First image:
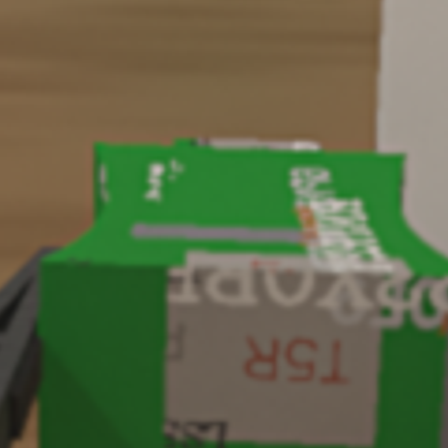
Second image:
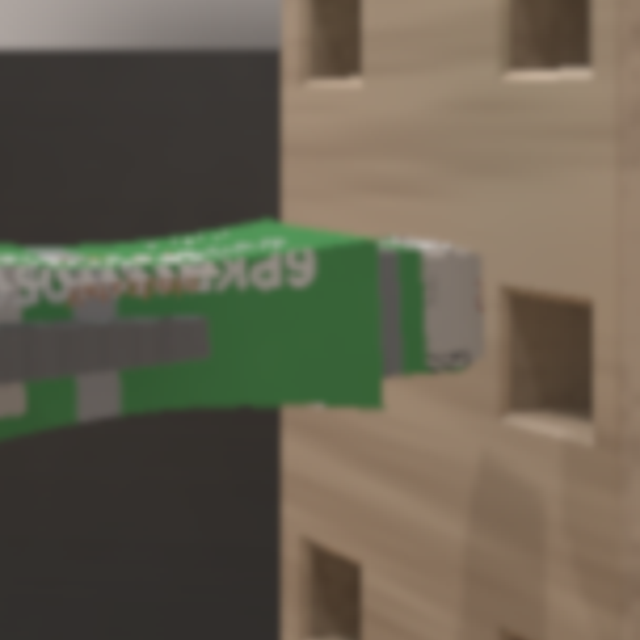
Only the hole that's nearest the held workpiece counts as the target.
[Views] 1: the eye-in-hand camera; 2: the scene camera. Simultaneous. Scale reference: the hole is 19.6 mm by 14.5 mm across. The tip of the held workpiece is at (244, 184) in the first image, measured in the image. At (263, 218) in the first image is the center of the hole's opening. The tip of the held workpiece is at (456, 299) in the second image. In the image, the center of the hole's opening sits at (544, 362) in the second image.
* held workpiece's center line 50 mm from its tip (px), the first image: (254, 324)
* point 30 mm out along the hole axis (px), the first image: (291, 282)
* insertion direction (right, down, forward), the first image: [-0.05, -0.13, 0.99]
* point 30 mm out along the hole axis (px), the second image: (307, 373)
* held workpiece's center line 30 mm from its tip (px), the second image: (209, 316)
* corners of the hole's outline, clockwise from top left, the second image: (502, 292), (588, 306), (588, 436), (503, 413)
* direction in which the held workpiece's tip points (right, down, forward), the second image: [0.96, -0.04, 0.28]
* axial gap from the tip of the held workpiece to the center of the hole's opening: 9 mm
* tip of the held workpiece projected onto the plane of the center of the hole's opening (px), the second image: (527, 297)
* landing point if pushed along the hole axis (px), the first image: (238, 169)
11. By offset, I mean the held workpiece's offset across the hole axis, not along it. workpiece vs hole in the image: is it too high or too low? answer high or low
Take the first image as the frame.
high
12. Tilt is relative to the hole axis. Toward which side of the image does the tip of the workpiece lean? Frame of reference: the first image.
Right
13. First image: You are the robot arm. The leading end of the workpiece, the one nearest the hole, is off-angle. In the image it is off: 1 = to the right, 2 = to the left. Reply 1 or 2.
1
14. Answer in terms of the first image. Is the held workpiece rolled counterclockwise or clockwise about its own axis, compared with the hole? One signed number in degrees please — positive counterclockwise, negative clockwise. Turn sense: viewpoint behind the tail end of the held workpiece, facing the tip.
0
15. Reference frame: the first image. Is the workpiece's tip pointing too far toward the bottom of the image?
No
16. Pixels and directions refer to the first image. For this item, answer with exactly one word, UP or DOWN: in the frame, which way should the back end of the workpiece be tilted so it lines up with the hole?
UP
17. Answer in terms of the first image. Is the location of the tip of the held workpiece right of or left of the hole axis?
left
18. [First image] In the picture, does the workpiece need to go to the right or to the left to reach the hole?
It needs to go to the right.
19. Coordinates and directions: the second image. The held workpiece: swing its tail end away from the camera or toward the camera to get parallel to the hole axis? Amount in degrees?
toward, 5 degrees
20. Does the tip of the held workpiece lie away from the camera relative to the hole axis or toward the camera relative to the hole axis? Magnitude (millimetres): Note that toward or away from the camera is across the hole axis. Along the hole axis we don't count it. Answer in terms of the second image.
away, 3 mm
